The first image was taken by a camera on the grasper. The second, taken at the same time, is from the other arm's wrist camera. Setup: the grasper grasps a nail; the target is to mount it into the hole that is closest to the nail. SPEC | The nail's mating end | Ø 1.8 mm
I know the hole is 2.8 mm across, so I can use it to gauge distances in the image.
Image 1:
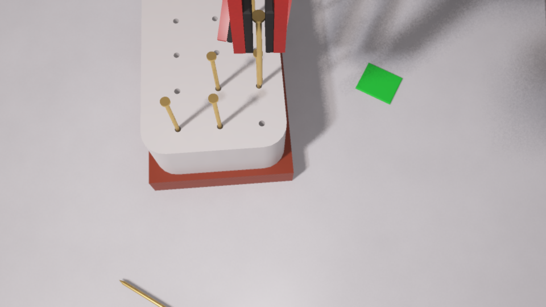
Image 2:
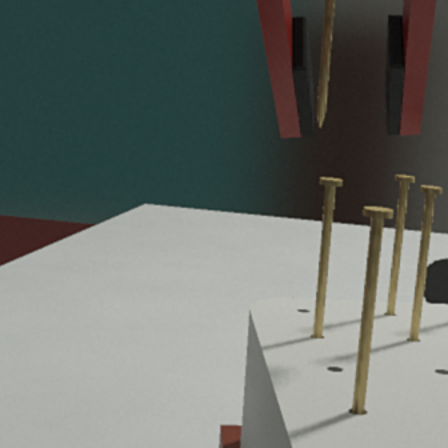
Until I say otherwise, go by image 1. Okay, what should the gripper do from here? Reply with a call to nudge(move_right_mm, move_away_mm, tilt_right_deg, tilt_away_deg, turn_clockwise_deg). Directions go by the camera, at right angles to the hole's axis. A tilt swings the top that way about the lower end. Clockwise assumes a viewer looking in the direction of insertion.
nudge(0.3, 0.0, 0, 0, 0)
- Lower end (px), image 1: (260, 85)
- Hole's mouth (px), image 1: (261, 123)
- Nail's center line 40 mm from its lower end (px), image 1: (258, 23)
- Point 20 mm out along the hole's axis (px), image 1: (261, 104)
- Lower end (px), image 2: (319, 127)
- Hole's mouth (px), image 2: (303, 310)
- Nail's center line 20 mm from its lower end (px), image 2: (328, 19)
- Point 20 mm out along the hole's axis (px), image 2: (311, 213)
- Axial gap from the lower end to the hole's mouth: 3.7 cm
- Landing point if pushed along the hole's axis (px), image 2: (304, 310)
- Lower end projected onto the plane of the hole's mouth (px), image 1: (261, 123)
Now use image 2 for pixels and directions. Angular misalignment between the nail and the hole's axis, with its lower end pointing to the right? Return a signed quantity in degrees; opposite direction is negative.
0.0
